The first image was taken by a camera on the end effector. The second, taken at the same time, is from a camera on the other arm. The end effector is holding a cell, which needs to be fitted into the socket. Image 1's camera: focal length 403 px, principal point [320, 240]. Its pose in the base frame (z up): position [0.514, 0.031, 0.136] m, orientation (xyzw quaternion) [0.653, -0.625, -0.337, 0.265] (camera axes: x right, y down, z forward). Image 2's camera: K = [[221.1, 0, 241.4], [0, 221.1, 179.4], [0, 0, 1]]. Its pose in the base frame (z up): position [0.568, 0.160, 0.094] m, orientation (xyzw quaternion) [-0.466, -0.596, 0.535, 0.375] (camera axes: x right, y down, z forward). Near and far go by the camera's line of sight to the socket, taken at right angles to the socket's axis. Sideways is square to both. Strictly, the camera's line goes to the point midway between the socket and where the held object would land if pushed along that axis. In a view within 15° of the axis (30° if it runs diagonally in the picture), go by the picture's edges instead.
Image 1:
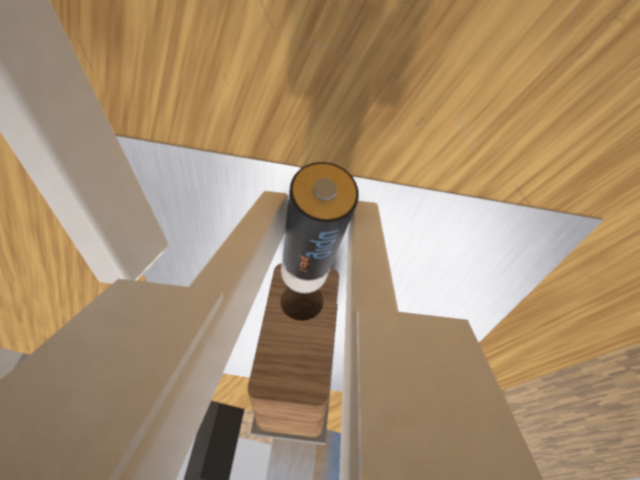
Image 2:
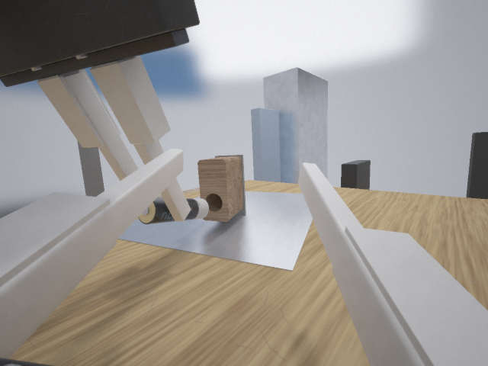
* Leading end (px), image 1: [304, 270]
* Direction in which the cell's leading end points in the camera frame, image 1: [-0.12, 0.41, 0.90]
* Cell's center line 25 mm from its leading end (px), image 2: [185, 209]
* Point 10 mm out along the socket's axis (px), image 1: [302, 290]
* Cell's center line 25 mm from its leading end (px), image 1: [309, 249]

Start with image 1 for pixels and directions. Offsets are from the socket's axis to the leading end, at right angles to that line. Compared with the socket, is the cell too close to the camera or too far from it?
Too close

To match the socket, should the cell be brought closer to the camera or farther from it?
Farther

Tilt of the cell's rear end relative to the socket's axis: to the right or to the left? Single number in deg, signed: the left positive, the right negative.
-4.6
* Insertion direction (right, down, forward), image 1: [-0.04, 0.63, 0.77]
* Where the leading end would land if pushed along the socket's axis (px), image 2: [213, 201]
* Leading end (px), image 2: [200, 208]
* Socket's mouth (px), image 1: [302, 301]

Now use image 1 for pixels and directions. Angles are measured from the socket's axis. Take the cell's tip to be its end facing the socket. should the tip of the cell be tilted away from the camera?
no

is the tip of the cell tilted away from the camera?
yes
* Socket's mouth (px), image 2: [213, 202]
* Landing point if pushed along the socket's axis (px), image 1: [303, 302]
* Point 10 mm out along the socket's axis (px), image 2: [209, 204]
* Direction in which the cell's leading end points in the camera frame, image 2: [0.44, 0.09, 0.90]
